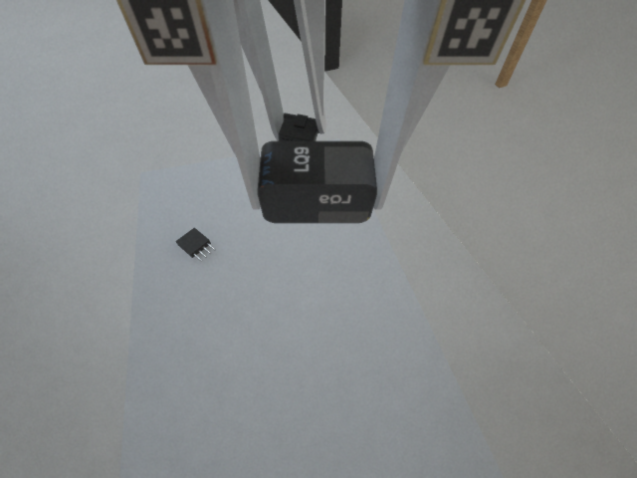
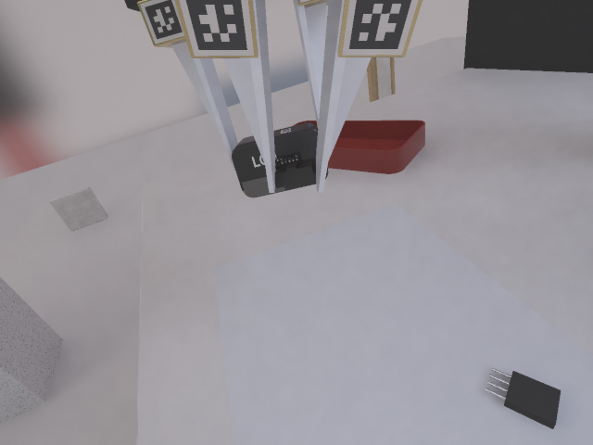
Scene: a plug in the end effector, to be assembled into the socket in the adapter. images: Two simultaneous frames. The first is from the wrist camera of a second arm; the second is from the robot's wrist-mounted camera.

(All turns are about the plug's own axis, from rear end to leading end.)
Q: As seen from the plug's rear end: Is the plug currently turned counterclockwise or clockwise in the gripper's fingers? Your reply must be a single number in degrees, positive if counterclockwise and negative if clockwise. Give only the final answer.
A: 15.6
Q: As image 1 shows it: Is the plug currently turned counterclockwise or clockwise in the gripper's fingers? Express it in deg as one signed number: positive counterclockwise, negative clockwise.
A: -15.6
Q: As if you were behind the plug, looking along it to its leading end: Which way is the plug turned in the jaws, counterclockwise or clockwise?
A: Counterclockwise
